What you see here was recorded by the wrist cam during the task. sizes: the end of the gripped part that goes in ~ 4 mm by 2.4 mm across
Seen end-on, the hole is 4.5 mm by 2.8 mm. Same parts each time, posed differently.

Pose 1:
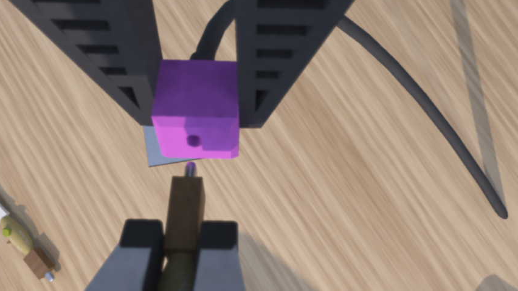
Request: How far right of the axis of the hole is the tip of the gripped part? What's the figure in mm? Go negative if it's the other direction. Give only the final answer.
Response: 0
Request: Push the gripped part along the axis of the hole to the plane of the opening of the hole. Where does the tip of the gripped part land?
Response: (194, 141)
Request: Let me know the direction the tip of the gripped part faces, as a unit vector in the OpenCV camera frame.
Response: [0.01, -0.83, 0.56]

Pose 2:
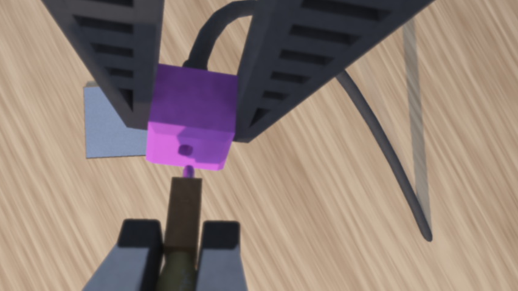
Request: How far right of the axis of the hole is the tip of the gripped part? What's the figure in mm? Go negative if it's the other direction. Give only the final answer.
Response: 1
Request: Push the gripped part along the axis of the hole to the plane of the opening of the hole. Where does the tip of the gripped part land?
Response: (190, 153)
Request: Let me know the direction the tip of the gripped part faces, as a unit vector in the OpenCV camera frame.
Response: [-0.01, -0.78, 0.63]

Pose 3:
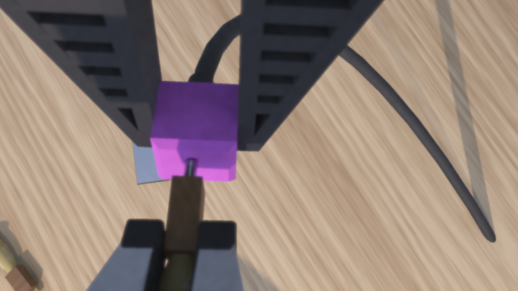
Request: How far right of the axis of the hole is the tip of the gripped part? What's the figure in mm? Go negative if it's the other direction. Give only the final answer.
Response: 0
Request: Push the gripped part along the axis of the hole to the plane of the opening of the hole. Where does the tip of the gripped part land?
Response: (192, 156)
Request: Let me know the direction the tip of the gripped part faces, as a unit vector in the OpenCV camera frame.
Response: [0.01, -0.86, 0.52]

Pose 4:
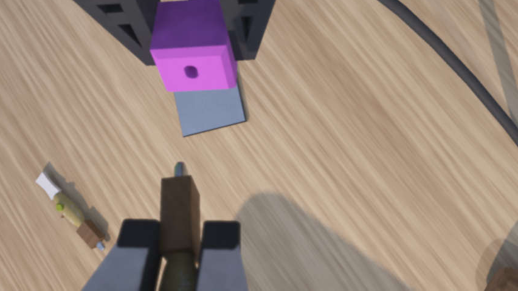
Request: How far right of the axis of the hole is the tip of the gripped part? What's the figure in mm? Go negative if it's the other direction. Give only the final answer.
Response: 0
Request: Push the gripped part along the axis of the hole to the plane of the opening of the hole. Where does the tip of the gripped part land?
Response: (191, 71)
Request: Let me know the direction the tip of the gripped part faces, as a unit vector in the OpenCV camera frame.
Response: [-0.08, -0.83, 0.56]

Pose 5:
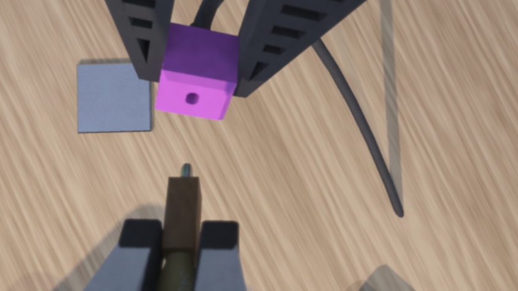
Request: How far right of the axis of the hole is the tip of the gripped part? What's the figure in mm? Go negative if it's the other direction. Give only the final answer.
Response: 0
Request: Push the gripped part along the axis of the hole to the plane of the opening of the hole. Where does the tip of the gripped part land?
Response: (195, 85)
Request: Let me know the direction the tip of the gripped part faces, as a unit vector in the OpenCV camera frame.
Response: [-0.02, -0.80, 0.59]

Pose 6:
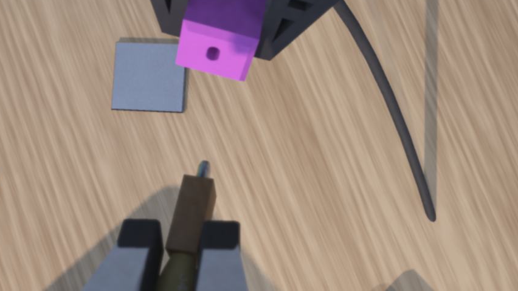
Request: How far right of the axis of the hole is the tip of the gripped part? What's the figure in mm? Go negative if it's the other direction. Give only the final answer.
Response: 3
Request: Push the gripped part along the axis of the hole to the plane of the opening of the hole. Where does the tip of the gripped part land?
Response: (226, 64)
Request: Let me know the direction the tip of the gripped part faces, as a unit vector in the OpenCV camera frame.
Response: [0.15, -0.85, 0.51]

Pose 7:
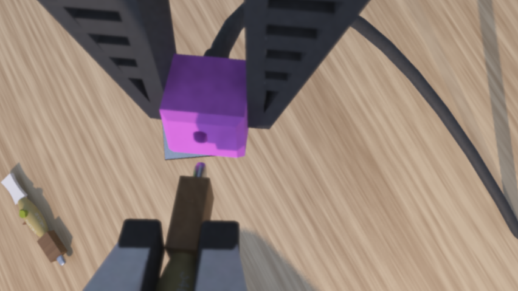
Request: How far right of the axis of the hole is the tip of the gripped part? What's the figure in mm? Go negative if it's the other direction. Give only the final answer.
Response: 1
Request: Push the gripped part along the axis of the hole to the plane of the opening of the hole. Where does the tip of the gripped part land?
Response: (206, 139)
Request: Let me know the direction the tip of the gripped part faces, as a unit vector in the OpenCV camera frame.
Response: [0.10, -0.82, 0.56]

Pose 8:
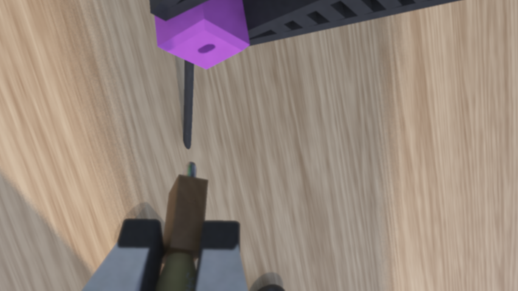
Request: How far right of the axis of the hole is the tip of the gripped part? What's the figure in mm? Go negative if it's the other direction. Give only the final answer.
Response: -6
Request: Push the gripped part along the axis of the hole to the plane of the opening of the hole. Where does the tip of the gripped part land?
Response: (175, 33)
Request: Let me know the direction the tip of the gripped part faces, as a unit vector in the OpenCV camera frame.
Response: [0.01, -0.83, 0.56]
